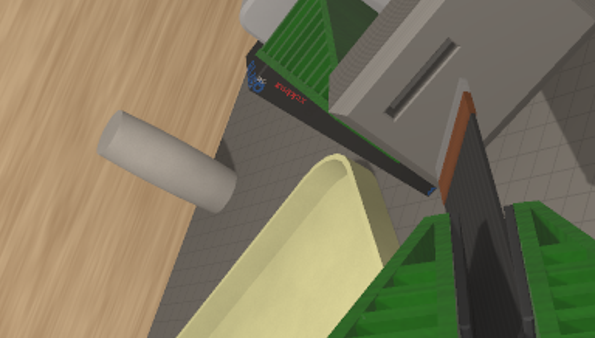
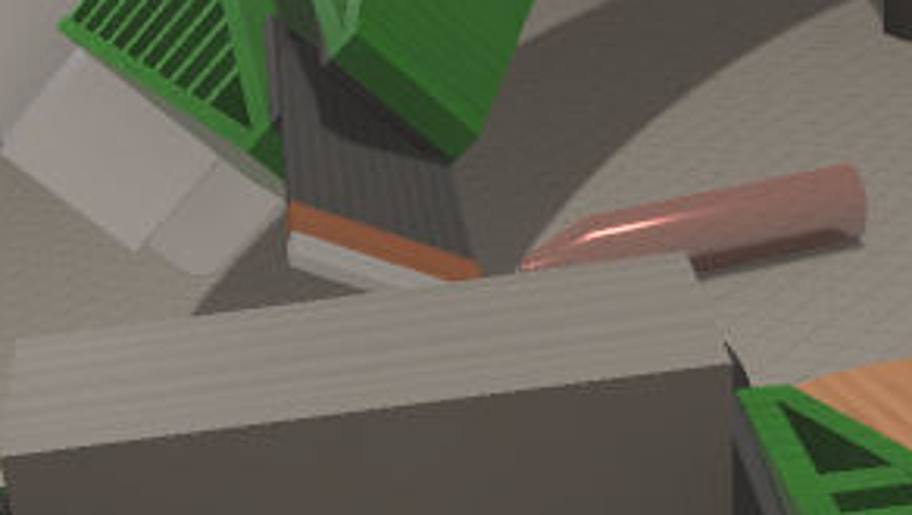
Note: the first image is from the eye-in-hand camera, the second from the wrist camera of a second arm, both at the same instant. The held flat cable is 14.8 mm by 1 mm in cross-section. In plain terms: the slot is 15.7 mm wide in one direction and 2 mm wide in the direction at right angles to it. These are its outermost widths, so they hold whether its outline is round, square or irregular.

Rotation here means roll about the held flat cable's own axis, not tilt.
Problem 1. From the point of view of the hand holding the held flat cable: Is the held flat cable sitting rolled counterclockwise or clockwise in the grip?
clockwise
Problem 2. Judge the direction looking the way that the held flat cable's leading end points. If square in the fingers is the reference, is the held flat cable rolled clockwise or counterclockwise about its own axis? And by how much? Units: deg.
clockwise, 21°
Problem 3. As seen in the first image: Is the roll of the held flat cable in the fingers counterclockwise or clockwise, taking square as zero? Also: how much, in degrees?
clockwise, 21°
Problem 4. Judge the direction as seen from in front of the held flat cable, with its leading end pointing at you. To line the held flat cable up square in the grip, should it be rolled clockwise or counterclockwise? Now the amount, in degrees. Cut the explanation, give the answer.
clockwise, 21°
